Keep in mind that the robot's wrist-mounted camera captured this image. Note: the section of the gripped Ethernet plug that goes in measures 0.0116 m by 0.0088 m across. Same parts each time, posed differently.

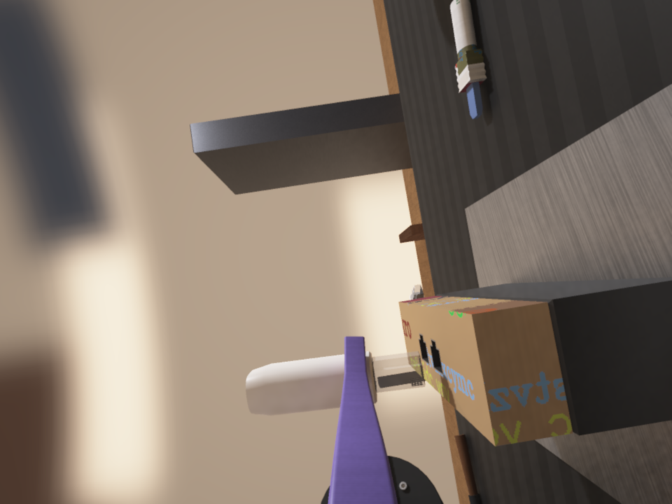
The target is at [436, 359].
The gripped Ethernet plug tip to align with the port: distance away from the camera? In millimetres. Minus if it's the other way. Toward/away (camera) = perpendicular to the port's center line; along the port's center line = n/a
3.6
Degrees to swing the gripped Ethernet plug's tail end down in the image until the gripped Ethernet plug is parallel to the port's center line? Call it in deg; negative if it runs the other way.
2
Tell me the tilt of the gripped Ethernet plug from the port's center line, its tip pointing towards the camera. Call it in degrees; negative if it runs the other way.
6
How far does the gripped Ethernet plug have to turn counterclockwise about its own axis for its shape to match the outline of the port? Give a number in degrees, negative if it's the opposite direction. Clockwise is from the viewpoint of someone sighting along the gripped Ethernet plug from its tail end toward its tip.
6
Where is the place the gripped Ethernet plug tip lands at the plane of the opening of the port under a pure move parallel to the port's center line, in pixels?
[440, 367]

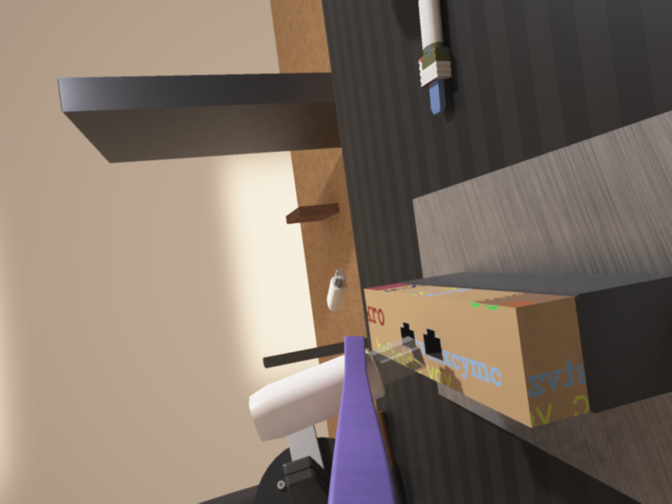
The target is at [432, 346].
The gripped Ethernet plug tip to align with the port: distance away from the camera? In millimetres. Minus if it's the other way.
4.0
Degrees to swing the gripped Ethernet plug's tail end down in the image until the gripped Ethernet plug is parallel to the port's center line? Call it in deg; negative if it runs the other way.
-10
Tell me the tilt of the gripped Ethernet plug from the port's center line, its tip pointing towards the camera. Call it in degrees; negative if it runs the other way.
10
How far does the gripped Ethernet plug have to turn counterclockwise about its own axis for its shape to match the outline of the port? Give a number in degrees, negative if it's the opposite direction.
2
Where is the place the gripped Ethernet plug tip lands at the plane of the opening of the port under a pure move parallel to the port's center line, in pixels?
[438, 348]

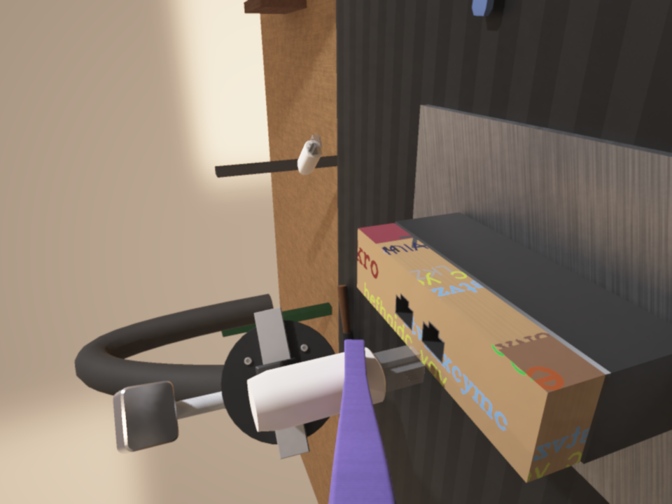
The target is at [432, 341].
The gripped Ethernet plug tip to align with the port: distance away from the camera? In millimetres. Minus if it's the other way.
-5.2
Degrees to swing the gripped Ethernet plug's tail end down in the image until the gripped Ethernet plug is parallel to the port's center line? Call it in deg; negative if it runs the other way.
0
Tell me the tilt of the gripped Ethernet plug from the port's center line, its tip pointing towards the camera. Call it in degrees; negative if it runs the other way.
0
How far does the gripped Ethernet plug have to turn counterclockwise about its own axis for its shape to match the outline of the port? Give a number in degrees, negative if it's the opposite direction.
0
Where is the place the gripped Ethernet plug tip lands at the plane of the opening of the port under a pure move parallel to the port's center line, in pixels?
[430, 359]

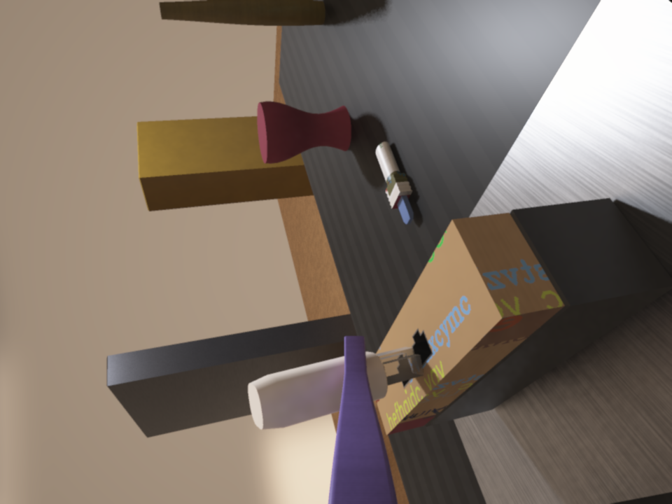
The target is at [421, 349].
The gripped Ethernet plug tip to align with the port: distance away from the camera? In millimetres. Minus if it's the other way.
-7.5
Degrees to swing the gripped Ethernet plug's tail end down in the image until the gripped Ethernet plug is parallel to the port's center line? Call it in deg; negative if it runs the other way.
-2
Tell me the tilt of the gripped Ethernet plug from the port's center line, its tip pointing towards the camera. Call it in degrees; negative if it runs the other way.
-9
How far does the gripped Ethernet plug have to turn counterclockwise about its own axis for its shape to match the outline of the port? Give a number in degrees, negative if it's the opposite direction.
28
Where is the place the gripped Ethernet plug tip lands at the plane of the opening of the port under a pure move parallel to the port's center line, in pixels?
[415, 362]

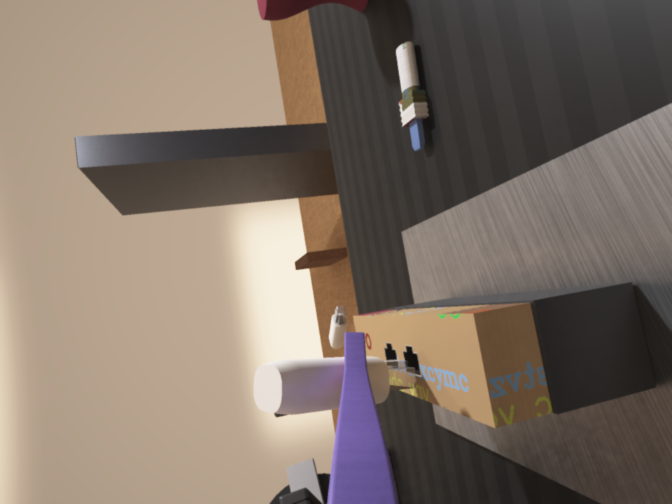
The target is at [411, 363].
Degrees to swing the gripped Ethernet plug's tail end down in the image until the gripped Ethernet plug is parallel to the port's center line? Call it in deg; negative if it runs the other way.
5
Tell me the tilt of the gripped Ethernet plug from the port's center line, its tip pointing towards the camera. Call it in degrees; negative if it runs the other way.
-27
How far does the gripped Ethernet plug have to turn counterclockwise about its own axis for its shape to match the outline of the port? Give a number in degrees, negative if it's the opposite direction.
1
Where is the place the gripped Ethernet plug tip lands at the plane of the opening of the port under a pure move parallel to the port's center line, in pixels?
[414, 374]

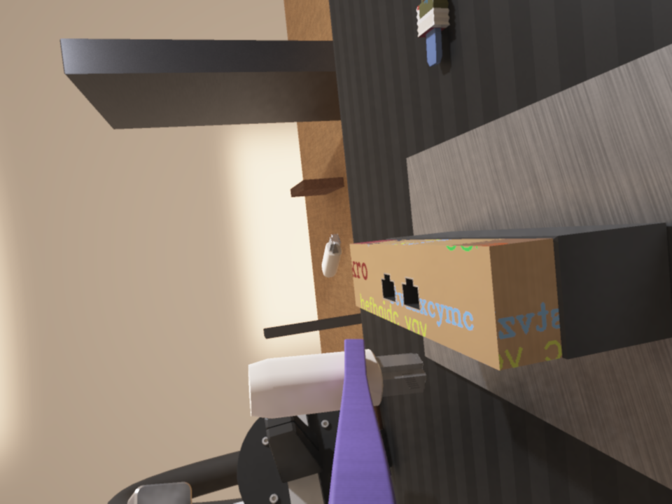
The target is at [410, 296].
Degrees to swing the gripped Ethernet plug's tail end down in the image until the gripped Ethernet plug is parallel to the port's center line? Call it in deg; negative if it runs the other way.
4
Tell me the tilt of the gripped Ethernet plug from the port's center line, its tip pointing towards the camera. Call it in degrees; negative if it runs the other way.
1
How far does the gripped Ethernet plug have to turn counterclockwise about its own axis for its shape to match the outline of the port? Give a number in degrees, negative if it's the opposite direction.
22
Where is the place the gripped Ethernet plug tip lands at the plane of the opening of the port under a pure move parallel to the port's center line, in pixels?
[420, 371]

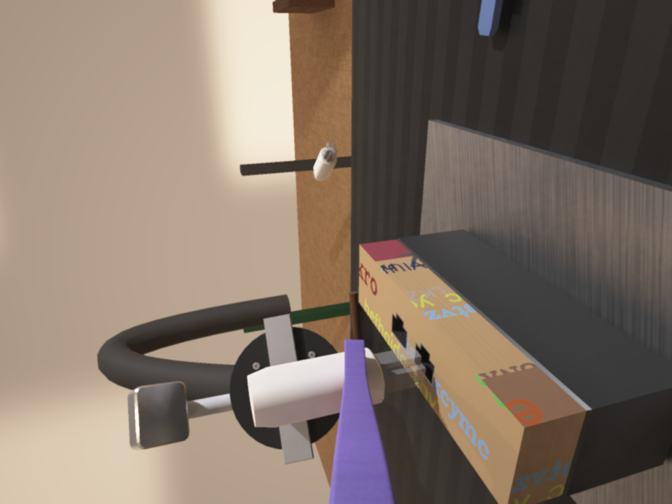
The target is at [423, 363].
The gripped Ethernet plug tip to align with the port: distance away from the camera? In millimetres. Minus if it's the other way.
0.0
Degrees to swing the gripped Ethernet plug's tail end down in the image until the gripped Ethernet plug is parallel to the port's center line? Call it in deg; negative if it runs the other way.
0
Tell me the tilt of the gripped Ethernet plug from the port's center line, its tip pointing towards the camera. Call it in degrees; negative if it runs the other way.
0
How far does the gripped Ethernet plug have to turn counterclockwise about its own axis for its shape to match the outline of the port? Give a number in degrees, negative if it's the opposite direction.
0
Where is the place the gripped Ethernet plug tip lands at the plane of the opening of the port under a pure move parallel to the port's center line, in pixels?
[423, 363]
